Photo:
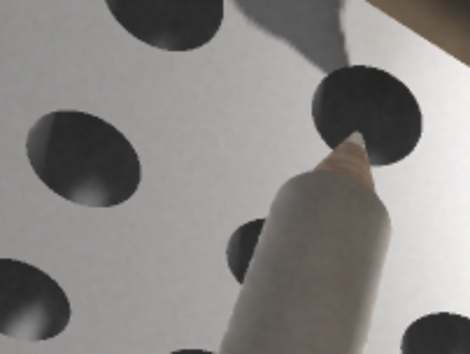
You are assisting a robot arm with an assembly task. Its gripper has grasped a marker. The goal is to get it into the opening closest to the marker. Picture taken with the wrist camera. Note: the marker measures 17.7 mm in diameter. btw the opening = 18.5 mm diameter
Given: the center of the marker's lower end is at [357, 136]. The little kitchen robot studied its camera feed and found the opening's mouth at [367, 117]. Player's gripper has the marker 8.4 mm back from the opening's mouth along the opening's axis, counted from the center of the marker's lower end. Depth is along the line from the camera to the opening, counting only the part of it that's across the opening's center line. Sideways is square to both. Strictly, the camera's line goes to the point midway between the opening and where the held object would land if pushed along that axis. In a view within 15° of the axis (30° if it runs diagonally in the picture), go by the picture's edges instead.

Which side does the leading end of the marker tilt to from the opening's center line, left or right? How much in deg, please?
0.0°
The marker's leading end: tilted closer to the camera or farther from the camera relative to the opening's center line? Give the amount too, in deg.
0.0°
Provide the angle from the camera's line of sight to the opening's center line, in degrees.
28.8°
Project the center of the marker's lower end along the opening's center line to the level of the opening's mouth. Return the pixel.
[364, 113]
